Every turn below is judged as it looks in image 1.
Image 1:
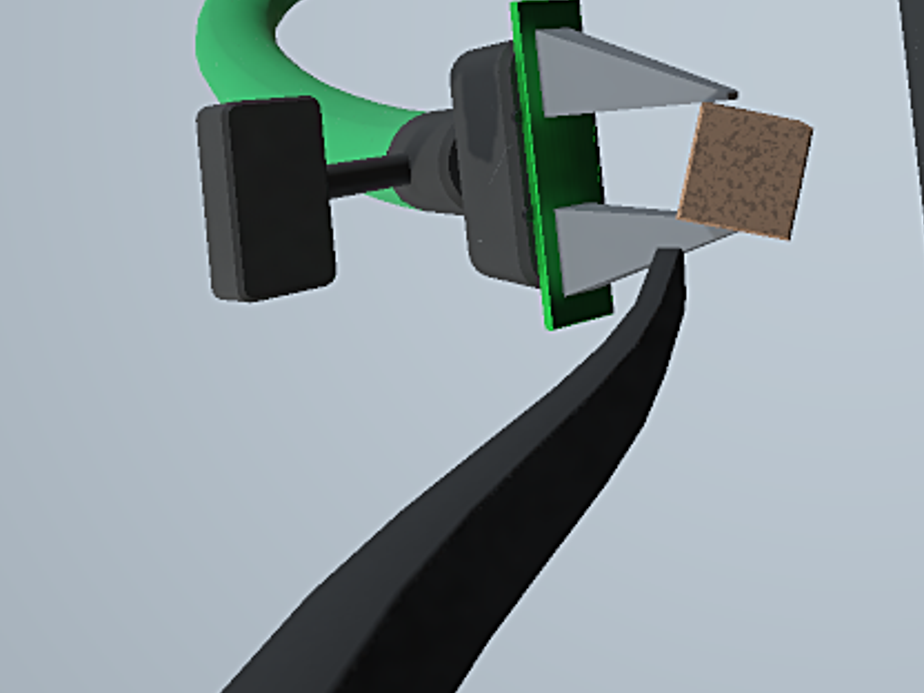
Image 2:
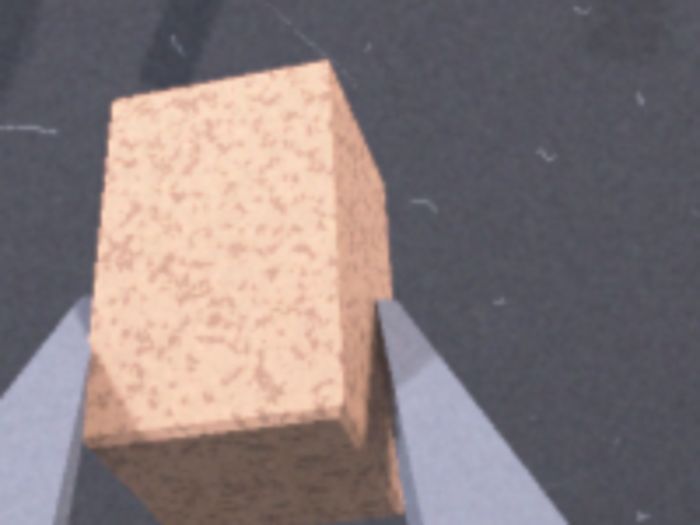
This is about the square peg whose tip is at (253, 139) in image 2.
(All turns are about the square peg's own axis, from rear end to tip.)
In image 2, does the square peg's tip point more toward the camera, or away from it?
away
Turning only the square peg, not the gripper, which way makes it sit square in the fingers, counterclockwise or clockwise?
counterclockwise
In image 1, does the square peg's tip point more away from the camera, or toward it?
toward
